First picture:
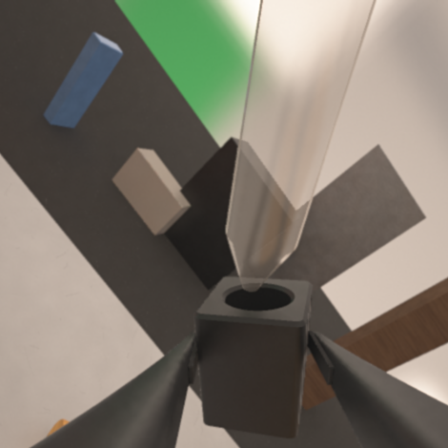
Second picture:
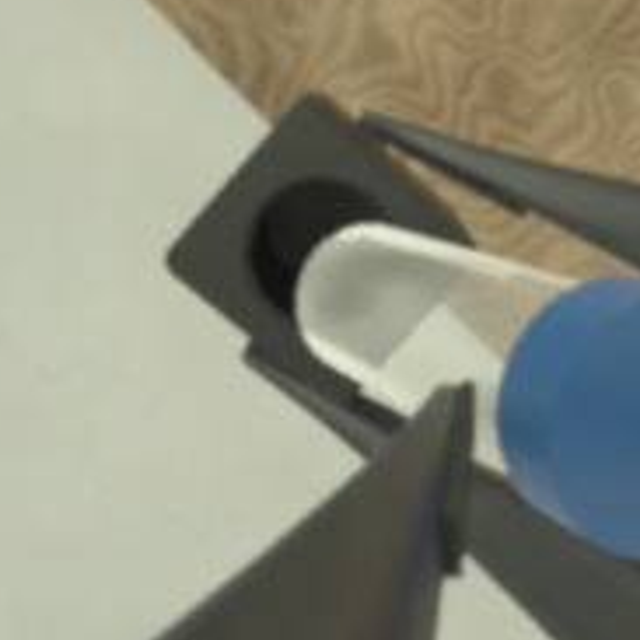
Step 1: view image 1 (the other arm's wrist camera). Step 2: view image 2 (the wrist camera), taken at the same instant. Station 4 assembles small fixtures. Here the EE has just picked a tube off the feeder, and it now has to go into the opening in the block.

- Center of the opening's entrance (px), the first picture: (257, 295)
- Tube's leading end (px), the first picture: (250, 286)
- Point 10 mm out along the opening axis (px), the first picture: (258, 263)
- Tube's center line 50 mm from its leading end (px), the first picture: (296, 87)
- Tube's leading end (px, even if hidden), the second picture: (324, 281)
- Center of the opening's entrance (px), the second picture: (323, 257)
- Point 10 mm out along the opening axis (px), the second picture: (322, 268)
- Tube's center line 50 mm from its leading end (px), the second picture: (482, 348)
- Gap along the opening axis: 3.6 mm
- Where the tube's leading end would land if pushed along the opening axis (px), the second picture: (324, 277)
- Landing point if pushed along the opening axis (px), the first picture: (250, 297)
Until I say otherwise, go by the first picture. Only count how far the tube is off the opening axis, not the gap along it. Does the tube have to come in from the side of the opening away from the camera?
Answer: No
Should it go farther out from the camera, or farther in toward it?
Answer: Farther out from the camera, 1.5 mm.
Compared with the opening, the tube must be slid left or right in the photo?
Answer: Right
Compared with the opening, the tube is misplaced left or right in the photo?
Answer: Left
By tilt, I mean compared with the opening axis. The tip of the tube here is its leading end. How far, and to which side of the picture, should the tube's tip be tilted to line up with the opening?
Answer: 11° to the right
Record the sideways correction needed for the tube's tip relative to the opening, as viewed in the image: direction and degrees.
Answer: Right, 11°
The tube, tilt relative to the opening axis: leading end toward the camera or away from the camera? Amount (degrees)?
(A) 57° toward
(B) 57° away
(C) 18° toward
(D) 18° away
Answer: D
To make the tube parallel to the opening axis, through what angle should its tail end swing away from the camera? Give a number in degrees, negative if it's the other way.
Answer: 18
